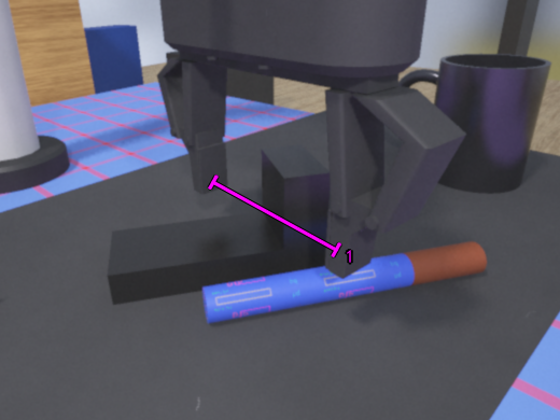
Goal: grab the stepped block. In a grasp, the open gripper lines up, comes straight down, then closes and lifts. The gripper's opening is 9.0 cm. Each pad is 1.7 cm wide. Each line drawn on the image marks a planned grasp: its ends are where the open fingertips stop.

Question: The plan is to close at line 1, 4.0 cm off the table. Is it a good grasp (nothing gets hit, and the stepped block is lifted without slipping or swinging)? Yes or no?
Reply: No
